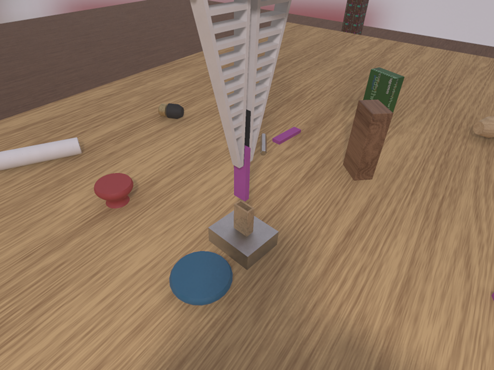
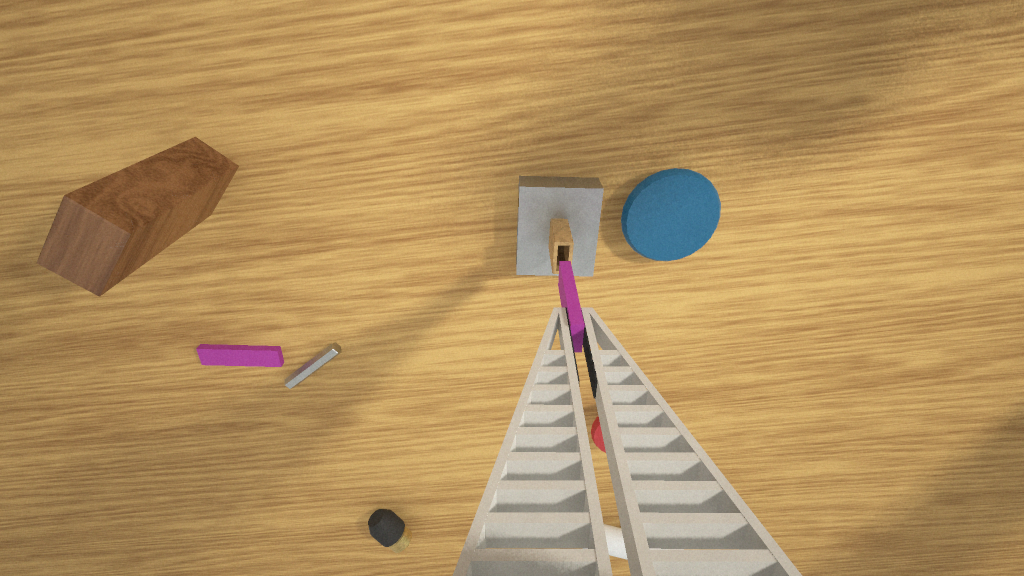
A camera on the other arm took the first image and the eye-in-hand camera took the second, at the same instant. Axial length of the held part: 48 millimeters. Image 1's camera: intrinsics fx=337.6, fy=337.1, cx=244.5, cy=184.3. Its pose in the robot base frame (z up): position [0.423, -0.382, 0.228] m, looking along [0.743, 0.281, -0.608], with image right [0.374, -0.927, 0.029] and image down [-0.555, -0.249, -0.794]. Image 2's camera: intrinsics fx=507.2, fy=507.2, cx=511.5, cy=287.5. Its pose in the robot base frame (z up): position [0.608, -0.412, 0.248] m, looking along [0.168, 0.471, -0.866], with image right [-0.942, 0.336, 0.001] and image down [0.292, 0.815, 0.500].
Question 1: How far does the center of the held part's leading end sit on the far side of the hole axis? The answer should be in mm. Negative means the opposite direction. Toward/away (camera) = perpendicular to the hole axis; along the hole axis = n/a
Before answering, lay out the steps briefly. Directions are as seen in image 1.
Image 1: leading end at (241, 196), hole at (244, 206)
Image 2: leading end at (564, 273), hole at (562, 258)
Let g be the gap along the axis, d the offset away from image 1's camera, and s the offset to the right in image 1
s ≈ -2.6 mm
In image 1 it looks 7.5 mm out along the axis: 0.75 g + 0.66 d = 7.5
In image 2 it looks -0.7 mm across the axis (right is positive): -0.88 d - 0.47 s = -0.7
Solving: g = 8.1 mm, d = 2.2 mm
=> 2.2
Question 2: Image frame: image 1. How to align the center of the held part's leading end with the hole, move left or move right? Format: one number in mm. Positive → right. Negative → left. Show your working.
Leading end at (241, 196), hole at (244, 206)
Gap along the axis ≈ 8.2 mm
Pushed straight in, it lands at (241, 204)
Its miss has a component of 3.1 px left
Scale that way ≈ 1.2 px/mm
Offset = 3.1 / 1.2 = 2.6 mm
=> 2.6
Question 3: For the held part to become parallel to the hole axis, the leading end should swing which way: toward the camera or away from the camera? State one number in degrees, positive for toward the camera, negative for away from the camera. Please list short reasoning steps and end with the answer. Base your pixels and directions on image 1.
If it were straight, the held part would be seen about 50° from end-on
It's seen about 51° from end-on
Its back end leans 51 - 50 = 1° away from the camera, so its leading end points toward the camera
=> -1
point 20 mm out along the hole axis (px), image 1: (244, 187)
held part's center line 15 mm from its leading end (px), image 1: (241, 182)
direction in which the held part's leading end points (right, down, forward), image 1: [-0.02, 0.80, 0.60]
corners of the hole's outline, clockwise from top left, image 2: (558, 245), (569, 245), (567, 271), (556, 270)
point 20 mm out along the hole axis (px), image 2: (567, 280)
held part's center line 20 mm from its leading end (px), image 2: (568, 297)
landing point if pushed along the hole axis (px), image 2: (562, 265)
